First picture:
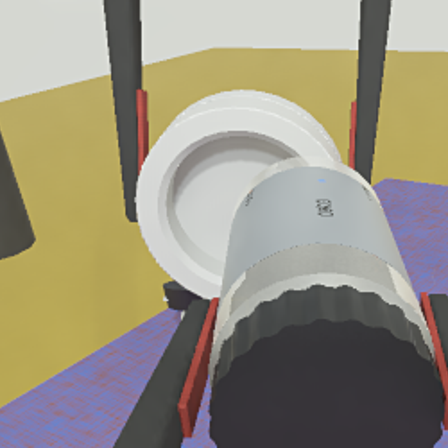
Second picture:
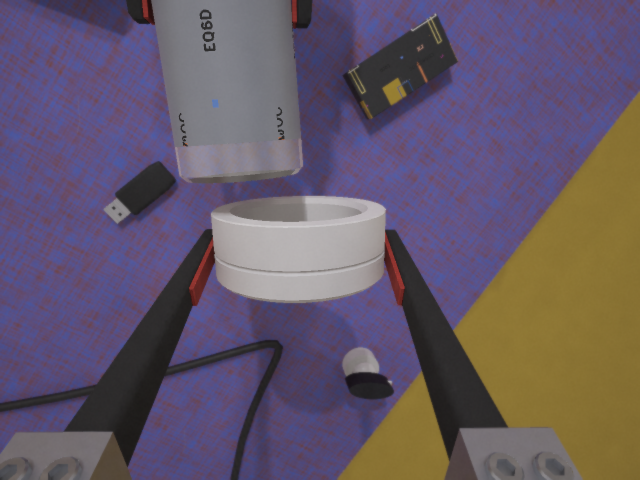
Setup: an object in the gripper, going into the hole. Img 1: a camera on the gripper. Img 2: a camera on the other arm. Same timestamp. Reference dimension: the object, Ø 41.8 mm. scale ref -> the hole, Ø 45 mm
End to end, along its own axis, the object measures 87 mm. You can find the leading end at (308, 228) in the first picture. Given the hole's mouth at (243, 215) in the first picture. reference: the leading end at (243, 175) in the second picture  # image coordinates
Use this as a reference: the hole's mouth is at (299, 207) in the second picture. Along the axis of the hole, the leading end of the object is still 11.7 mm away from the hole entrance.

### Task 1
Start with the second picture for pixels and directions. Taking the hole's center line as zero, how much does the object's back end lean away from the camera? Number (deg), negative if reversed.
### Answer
0
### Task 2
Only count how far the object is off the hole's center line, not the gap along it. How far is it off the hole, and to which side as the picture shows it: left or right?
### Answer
19 mm to the left
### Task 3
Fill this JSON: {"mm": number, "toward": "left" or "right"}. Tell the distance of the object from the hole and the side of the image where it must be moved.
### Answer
{"mm": 19, "toward": "right"}
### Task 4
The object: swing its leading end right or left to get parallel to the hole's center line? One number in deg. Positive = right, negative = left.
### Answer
-3
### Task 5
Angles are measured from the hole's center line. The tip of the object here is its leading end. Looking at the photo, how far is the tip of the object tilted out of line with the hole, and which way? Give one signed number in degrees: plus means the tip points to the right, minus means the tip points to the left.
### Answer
3°
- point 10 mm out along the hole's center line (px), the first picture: (240, 228)
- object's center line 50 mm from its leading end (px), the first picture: (317, 315)
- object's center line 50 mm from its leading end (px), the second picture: (224, 15)
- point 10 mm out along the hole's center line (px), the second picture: (298, 179)
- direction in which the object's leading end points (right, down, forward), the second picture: [0.06, 0.96, 0.26]
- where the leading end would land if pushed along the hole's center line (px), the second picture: (245, 209)
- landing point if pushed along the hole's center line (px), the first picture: (309, 213)
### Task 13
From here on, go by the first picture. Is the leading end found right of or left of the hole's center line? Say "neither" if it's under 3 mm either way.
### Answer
right
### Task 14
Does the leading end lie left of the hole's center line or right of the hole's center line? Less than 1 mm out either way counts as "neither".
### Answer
right
